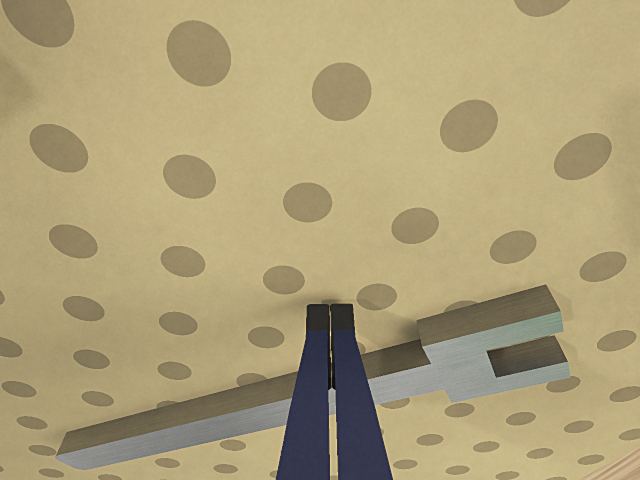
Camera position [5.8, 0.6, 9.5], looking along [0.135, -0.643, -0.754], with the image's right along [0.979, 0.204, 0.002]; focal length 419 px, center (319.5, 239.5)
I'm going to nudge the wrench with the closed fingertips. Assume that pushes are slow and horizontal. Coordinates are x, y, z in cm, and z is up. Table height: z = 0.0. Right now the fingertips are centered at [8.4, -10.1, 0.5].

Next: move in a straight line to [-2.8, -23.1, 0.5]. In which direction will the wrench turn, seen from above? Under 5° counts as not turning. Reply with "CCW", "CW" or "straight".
straight

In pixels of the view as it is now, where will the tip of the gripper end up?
[53, 447]

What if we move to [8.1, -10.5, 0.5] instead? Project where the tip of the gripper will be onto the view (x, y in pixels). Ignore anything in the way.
[317, 318]

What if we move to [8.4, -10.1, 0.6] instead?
[329, 313]
